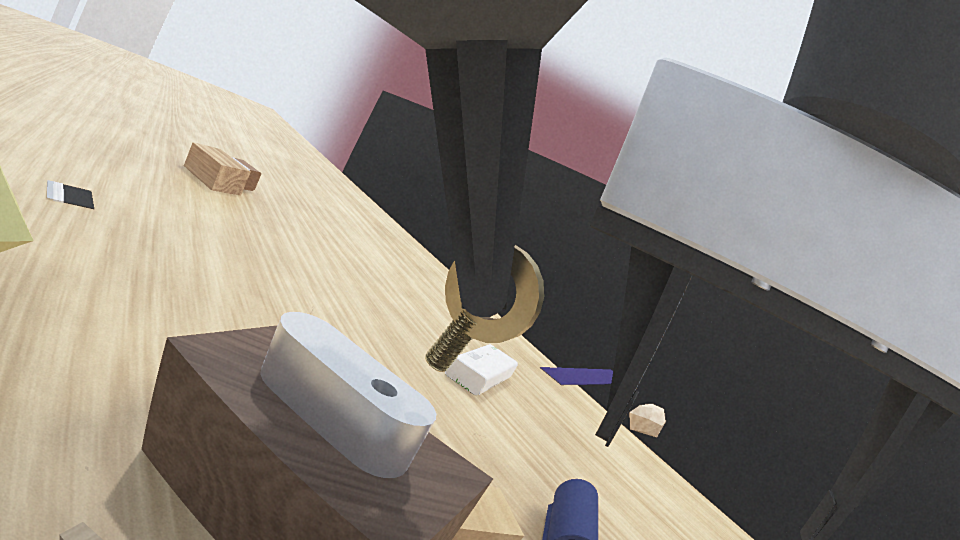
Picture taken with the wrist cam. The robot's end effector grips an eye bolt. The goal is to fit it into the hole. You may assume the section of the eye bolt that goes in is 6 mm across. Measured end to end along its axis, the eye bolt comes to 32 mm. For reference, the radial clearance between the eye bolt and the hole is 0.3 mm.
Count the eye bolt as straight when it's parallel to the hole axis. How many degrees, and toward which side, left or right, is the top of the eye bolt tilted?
9.6 degrees, right

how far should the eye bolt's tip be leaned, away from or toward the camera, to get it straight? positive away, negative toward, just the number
-5.9°

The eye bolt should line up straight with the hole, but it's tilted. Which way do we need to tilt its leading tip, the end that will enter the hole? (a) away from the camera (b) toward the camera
b

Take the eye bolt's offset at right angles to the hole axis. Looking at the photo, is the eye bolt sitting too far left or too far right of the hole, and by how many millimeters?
Too far right, 7.5 mm

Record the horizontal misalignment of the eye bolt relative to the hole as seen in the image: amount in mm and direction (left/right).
7.5 mm right

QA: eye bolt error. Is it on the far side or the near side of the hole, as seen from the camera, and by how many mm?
Far side, 1.0 mm
